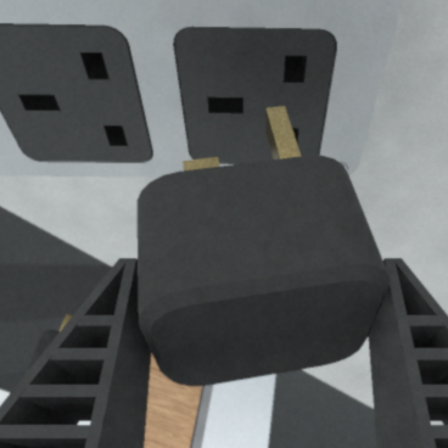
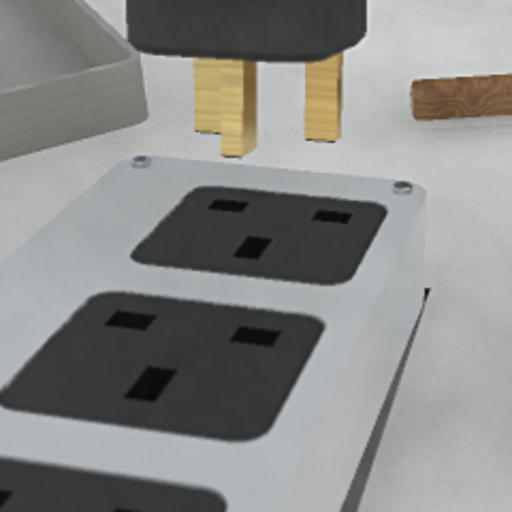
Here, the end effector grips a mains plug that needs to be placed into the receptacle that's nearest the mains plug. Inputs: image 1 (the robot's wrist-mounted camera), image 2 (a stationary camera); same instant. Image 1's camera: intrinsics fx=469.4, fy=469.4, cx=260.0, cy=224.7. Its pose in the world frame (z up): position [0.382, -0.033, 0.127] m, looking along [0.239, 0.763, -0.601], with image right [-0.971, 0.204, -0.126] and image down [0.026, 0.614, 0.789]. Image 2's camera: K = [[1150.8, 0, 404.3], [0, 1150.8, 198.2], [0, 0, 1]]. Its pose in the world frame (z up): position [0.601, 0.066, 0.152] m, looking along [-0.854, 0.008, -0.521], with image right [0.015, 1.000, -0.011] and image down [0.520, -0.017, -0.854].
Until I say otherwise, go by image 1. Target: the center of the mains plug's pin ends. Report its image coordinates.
x=233, y=159

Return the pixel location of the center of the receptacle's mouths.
x=254, y=105

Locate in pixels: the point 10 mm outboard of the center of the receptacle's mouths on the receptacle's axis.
x=254, y=132

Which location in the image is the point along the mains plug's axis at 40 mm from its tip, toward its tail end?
x=263, y=313

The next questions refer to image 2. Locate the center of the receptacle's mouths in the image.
x=265, y=231

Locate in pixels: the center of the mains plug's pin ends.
x=252, y=145

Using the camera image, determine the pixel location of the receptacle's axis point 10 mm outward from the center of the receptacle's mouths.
x=263, y=184

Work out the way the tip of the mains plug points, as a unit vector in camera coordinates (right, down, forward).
[-0.04, 0.97, 0.25]

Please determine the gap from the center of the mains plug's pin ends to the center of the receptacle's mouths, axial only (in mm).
19.8 mm

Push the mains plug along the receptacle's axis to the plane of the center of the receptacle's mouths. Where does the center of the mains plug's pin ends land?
x=256, y=241

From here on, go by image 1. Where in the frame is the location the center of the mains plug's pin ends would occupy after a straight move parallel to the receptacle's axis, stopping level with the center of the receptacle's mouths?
x=236, y=104

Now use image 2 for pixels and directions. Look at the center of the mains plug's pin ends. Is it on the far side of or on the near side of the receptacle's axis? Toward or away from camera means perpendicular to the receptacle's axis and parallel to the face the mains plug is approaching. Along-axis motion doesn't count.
near side

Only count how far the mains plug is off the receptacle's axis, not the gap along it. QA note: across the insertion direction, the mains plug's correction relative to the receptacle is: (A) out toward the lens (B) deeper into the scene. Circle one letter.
B

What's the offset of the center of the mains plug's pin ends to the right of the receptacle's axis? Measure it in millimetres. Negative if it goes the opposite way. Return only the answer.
-1.8

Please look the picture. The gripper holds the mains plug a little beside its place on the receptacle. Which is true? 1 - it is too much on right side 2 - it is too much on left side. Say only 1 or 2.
2

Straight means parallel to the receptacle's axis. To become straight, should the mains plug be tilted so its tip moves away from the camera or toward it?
It should be tilted so its tip moves away from the camera.

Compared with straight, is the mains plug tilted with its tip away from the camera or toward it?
It's tilted with its tip toward the camera.

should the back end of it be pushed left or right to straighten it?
left

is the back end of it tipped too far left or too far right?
right
